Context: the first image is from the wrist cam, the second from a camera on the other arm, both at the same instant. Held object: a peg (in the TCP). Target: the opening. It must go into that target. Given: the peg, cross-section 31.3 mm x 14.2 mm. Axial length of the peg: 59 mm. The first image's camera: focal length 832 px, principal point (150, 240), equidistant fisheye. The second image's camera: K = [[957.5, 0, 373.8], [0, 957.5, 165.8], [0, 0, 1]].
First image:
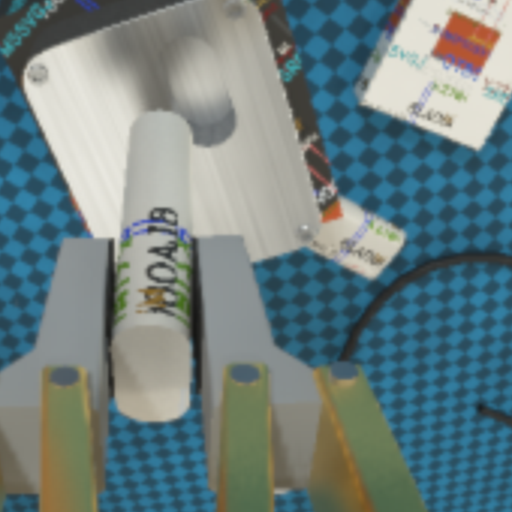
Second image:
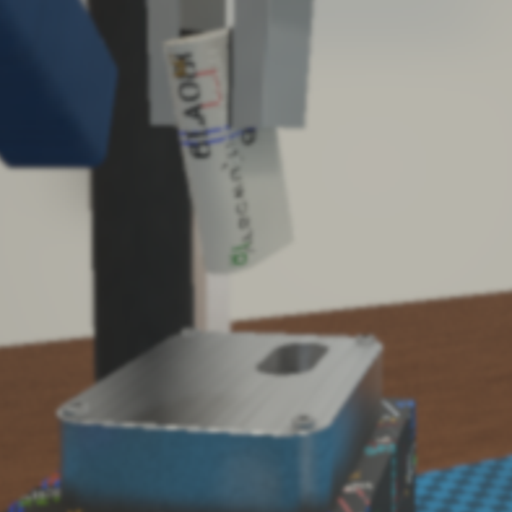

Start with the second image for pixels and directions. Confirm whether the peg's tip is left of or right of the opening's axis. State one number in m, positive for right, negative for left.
-0.011
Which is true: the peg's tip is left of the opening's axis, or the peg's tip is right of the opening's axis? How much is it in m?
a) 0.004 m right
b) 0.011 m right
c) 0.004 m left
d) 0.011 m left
d
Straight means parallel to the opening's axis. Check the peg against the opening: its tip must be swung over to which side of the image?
Left
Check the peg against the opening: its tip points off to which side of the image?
Right
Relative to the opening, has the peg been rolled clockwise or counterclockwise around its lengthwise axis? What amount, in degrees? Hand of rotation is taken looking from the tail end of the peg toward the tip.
clockwise, 19°
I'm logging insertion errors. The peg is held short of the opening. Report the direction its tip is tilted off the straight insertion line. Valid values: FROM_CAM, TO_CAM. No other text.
FROM_CAM
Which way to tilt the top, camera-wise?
Away from the camera.
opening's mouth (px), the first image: (197, 93)
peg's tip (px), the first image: (160, 164)
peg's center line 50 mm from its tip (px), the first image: (153, 338)
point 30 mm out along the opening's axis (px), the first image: (203, 148)
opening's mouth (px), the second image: (293, 357)
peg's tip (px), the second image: (251, 253)
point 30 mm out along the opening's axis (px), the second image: (292, 247)
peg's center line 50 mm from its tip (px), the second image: (219, 68)
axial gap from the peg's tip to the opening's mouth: 0.028 m
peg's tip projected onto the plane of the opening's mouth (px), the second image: (253, 357)
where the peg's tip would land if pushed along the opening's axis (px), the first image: (159, 111)
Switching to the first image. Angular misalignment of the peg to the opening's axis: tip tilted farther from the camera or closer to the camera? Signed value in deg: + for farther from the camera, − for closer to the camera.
-11
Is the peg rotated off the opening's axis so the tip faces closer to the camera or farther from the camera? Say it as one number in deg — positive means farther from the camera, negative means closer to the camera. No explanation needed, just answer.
-11
